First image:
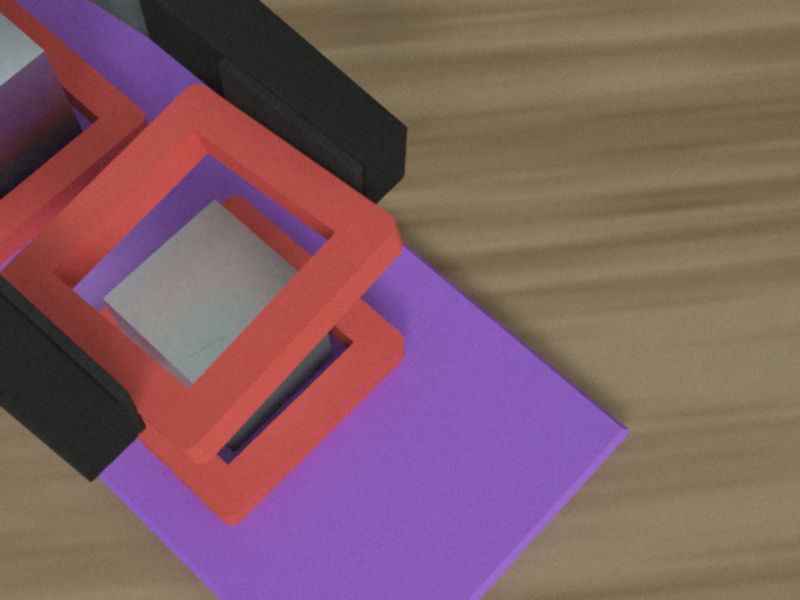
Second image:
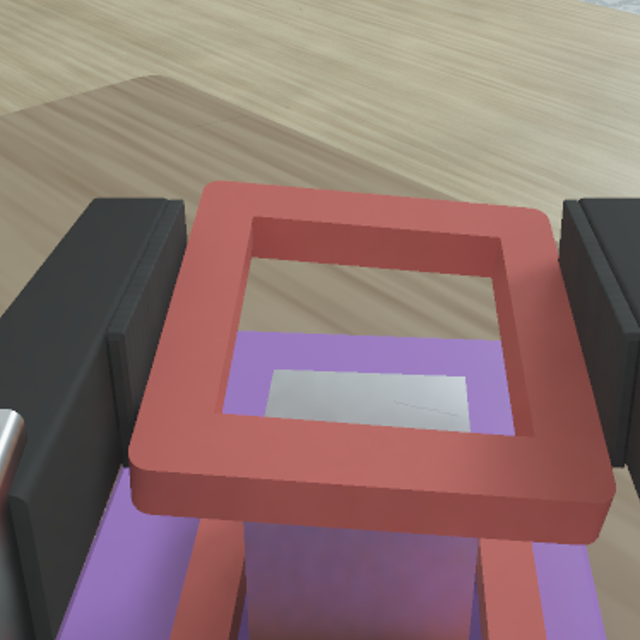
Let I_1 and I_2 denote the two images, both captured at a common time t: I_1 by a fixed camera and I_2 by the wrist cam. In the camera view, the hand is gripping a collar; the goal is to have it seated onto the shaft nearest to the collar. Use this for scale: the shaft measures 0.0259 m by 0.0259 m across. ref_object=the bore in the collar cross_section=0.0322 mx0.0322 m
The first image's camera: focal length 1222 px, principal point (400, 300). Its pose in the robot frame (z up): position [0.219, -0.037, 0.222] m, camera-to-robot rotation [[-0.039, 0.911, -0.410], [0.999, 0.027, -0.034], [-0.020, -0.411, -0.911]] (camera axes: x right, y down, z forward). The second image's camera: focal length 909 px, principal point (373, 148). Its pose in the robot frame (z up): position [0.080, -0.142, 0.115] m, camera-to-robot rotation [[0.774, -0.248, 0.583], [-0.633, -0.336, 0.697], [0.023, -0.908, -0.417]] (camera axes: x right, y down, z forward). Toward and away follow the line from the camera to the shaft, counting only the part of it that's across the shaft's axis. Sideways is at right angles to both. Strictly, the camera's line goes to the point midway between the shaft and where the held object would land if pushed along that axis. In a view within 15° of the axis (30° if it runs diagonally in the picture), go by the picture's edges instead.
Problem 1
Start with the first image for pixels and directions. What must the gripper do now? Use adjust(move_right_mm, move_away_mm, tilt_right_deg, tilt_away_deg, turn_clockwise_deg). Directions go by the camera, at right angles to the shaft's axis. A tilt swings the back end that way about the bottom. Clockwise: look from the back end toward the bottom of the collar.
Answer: adjust(-0.4, 1.7, 8, -5, 2)
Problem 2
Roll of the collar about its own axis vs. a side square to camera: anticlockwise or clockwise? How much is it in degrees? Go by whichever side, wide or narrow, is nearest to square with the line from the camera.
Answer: 14° anticlockwise
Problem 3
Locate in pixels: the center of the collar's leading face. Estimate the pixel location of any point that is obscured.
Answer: (205, 272)
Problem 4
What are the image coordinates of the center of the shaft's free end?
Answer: (211, 294)
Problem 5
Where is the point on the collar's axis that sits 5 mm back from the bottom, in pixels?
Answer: (195, 258)
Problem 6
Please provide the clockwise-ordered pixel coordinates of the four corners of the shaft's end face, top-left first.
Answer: (102, 298), (214, 199), (320, 290), (207, 397)
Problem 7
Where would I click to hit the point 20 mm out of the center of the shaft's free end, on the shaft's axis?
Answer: (190, 240)
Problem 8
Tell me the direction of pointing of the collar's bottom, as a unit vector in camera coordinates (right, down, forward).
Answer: [0.18, 0.44, 0.88]
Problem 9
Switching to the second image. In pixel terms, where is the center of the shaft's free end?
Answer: (365, 440)
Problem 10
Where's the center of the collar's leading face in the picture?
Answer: (370, 356)
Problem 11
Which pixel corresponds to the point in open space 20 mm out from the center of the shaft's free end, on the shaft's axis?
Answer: (369, 303)
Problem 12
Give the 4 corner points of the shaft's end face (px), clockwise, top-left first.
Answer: (274, 369), (465, 376), (479, 529), (243, 519)
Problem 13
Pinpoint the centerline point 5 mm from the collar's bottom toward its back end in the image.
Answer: (375, 325)
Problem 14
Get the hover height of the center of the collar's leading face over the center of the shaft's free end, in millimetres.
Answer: 11
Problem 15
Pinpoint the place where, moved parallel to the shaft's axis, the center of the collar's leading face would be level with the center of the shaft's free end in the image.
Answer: (368, 431)
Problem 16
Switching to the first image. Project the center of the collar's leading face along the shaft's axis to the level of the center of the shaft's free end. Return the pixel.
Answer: (216, 302)
